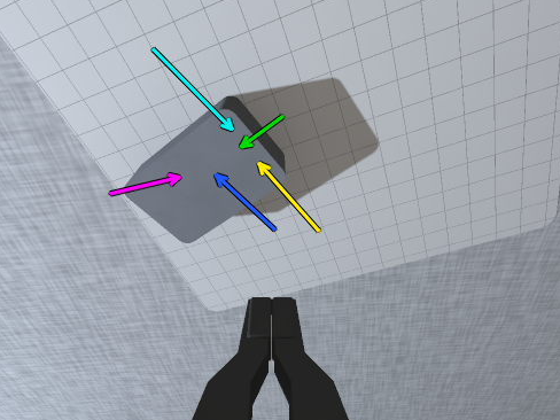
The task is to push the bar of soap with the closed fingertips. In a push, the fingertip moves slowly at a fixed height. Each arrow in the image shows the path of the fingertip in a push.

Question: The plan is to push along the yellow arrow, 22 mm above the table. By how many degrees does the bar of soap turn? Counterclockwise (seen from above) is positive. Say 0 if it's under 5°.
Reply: 23
